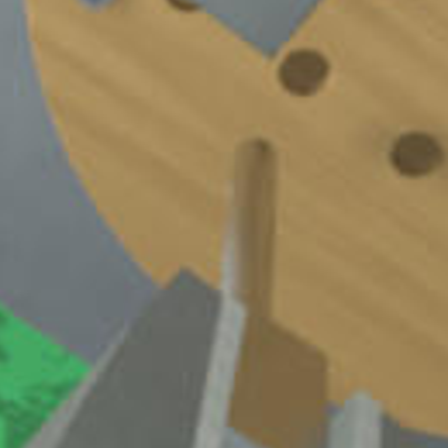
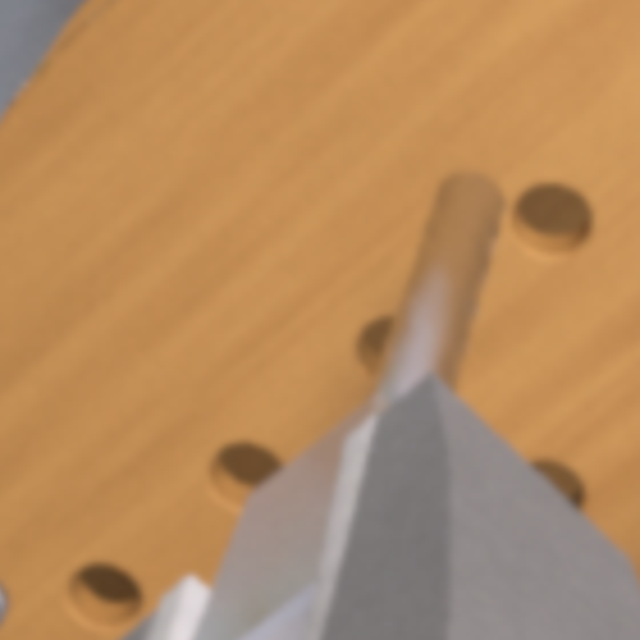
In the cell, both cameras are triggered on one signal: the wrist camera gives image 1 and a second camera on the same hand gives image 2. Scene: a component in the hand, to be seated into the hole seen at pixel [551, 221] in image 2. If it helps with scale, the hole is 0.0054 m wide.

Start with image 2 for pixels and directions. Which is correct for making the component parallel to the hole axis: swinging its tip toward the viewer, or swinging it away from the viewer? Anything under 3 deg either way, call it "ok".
ok
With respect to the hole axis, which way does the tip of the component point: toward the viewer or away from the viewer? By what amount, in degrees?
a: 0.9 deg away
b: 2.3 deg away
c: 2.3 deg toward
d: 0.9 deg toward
c
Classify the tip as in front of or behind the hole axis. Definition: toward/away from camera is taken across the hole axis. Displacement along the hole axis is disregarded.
in front
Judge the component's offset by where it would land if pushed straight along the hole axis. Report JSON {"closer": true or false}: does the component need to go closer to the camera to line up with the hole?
{"closer": false}
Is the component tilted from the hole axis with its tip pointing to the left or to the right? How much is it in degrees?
right, 2.6 deg
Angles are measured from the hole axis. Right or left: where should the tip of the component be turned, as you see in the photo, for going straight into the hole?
left
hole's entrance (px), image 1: (305, 74)
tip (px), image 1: (255, 157)
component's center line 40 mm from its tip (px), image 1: (237, 441)
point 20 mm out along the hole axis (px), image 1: (297, 165)
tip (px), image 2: (470, 202)
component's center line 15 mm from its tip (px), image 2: (431, 329)
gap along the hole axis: 8 mm
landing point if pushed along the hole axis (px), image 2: (481, 145)
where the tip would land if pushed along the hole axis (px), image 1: (260, 120)
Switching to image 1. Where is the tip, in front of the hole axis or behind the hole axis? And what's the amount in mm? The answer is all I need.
behind, 6 mm
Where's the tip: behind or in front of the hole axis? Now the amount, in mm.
behind, 6 mm
